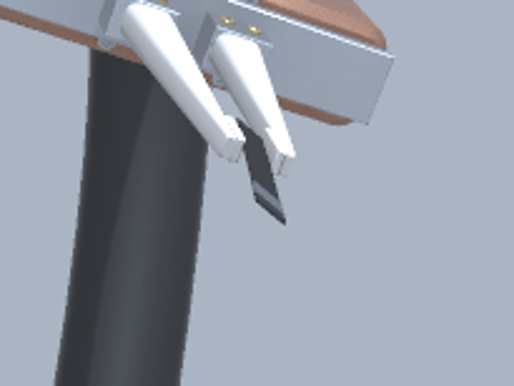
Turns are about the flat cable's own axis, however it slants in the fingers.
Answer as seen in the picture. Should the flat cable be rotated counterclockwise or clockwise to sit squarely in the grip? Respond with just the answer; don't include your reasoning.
Counterclockwise

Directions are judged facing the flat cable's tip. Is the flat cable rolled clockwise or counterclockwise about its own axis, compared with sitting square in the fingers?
Clockwise

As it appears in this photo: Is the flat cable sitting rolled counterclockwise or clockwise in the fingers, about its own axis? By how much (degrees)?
Clockwise, 24°

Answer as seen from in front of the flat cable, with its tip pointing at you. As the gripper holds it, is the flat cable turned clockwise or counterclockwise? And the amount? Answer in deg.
Clockwise, 24°
